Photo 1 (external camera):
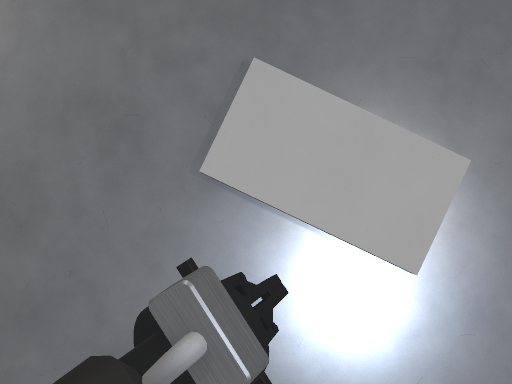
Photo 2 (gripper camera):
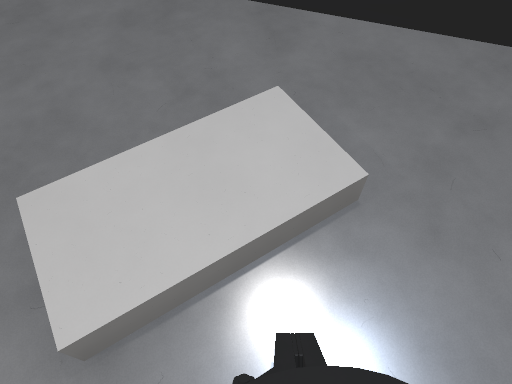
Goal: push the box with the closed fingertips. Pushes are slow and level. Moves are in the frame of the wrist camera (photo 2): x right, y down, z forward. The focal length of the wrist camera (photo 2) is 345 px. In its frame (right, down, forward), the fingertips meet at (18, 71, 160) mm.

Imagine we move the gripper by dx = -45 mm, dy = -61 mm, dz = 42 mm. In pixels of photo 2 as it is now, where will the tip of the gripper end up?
(209, 208)

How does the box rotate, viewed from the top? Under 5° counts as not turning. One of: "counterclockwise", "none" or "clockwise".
none
